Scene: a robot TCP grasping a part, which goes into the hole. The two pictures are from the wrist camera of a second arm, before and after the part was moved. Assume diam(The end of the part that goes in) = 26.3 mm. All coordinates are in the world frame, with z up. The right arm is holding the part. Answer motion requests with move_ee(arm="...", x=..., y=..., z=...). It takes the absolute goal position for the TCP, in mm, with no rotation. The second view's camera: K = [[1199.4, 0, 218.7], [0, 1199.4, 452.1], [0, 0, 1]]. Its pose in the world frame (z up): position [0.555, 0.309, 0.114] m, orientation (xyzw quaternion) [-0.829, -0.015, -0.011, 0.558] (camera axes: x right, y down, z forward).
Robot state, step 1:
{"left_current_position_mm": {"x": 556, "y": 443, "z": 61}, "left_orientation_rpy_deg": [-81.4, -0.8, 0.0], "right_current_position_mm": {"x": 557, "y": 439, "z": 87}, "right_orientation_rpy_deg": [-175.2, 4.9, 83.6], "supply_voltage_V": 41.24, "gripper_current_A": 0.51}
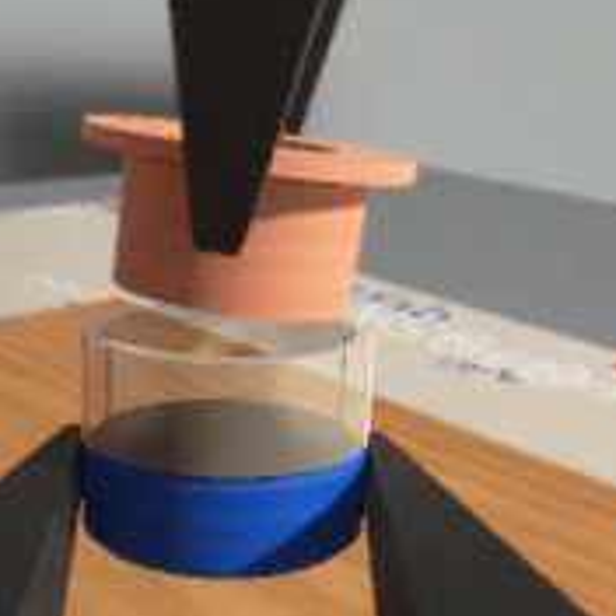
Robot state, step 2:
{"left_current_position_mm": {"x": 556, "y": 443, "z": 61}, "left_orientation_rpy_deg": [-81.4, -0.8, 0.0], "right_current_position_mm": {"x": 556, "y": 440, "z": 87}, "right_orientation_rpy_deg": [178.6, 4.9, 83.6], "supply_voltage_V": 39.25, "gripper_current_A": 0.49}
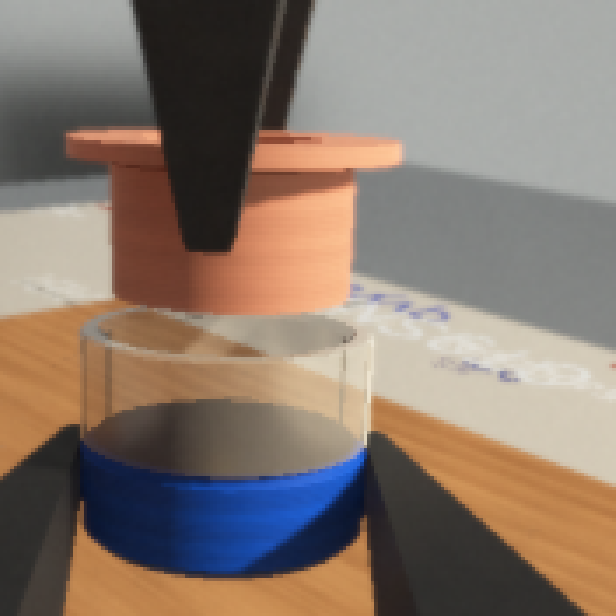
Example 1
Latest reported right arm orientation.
[178.6, 4.9, 83.6]
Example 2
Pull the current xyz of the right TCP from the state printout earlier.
{"x": 556, "y": 440, "z": 87}
